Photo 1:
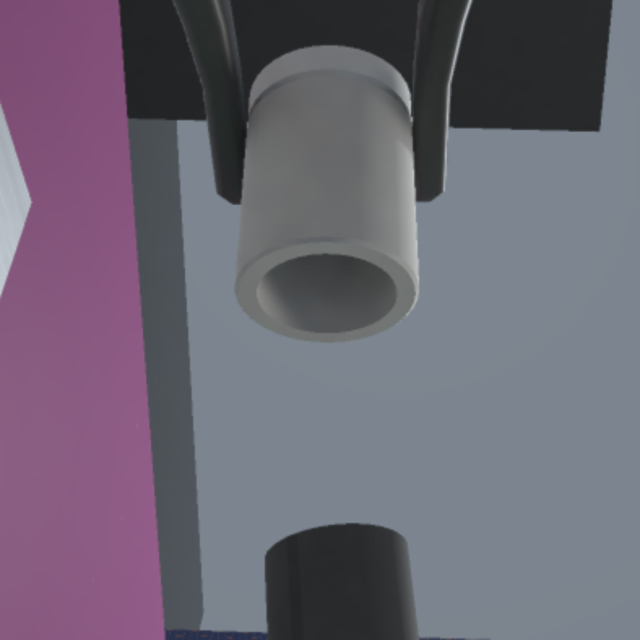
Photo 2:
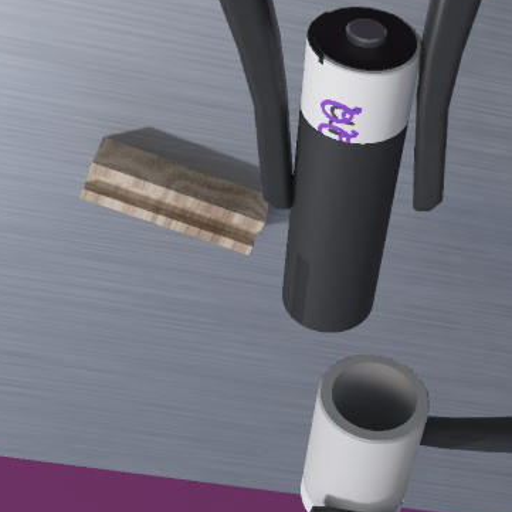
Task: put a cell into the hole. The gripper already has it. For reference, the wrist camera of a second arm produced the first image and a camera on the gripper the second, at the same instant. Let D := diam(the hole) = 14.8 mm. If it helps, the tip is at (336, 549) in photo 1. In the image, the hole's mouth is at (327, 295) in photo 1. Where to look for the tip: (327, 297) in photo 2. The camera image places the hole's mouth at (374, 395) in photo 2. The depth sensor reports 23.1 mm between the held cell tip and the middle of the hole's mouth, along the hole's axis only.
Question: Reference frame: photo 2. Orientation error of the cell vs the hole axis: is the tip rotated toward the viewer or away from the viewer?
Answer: away

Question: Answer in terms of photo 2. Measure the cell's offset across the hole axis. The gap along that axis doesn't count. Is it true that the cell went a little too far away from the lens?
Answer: No

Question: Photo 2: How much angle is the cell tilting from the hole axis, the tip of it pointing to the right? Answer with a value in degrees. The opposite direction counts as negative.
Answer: +1

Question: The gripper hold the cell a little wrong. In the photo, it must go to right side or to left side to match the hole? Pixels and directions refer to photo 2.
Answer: Right side

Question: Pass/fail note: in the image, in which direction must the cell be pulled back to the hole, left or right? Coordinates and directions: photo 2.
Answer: Right

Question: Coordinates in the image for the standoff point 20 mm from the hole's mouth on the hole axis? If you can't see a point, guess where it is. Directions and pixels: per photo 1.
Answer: (324, 472)

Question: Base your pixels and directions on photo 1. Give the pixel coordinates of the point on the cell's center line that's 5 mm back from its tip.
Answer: (340, 600)

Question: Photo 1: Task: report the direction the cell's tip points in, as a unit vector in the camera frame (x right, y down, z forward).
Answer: [-0.11, -0.76, 0.63]

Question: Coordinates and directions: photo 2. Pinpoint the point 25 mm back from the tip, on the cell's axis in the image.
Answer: (344, 183)

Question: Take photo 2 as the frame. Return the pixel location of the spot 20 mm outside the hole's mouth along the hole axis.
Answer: (393, 315)

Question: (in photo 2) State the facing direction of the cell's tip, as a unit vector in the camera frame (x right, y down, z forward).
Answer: [-0.15, 0.72, 0.68]

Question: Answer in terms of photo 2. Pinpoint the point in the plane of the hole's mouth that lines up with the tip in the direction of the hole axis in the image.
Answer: (311, 393)

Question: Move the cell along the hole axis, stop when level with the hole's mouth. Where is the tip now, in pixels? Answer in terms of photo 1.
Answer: (338, 349)

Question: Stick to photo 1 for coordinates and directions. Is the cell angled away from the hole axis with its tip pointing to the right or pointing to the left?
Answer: left
